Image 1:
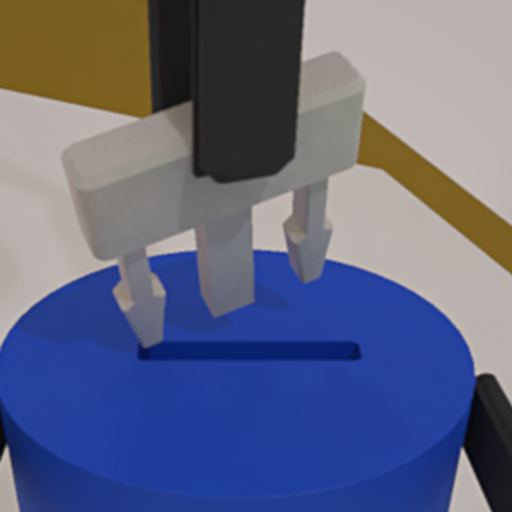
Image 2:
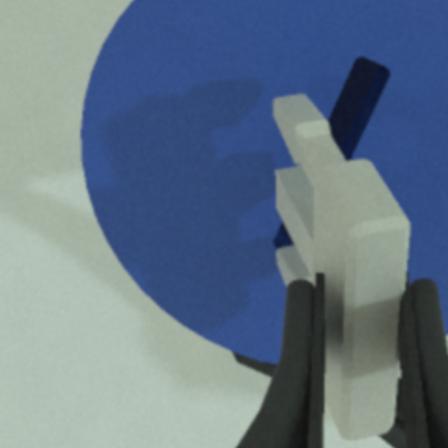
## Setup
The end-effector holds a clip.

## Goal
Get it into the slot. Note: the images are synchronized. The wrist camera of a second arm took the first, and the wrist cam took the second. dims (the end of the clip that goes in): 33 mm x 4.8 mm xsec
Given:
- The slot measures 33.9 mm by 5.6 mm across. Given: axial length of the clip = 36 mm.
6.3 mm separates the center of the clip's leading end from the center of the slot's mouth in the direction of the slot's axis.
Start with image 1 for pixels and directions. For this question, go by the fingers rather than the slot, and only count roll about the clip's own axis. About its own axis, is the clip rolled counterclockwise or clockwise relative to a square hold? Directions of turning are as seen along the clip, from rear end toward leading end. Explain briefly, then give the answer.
Across its leading end, its midline runs from [137, 336] to [314, 265]
Square in the fingers, that would run from [138, 339] to [313, 263]
So it's rolled about 2° clockwise
=> clockwise
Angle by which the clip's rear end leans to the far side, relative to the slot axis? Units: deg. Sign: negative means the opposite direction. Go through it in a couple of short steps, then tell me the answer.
If it were straight, the clip would be seen about 63° from end-on
It's seen about 37° from end-on
Its rear end leans 63 - 37 = 26° to the near side, so its leading end points to the far side
=> -26
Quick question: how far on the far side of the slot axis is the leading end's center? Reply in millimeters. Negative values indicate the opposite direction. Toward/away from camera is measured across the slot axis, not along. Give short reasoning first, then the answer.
Image 1: leading end at [227, 300], slot at [249, 350]
Image 2: leading end at [290, 184], slot at [329, 161]
Let g be the gap along the axis, d the offset away from image 1's camera, and s the offset to the right in image 1
s ≈ -3.3 mm
In image 1 it looks 7.5 mm out along the axis: 0.86 g + 0.51 d + 0.01 s = 7.5
In image 2 it looks -5.0 mm across the axis (right is positive): -0.97 d + 0.26 s = -5.0
Solving: g = 6.2 mm, d = 4.3 mm
=> 4.3
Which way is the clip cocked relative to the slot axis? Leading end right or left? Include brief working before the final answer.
Leading end at [227, 300]
20 mm back along its center line: [221, 207]
If it were straight, that would be at [228, 170]
The difference has a component of 5.4 px left
At about 7.41 px/mm, that's 5.4 / 7.41 = 0.7 mm
Its rear end leans asin(0.7 / 20) = 2° that way, so its leading end points right
=> right
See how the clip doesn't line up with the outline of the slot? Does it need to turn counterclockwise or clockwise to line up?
clockwise
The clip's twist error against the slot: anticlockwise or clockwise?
The twist error is anticlockwise.
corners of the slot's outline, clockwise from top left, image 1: [138, 341], [358, 341], [363, 360], [136, 360]
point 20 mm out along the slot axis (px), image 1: [251, 226]
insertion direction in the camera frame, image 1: [0.00, 0.82, 0.58]
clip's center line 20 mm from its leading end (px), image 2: [334, 266]
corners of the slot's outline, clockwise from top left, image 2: [357, 53], [393, 69], [303, 259], [270, 245]
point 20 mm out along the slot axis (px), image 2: [319, 215]
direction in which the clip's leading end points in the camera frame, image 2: [-0.33, -0.64, 0.69]
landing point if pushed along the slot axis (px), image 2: [294, 168]
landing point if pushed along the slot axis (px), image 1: [227, 336]
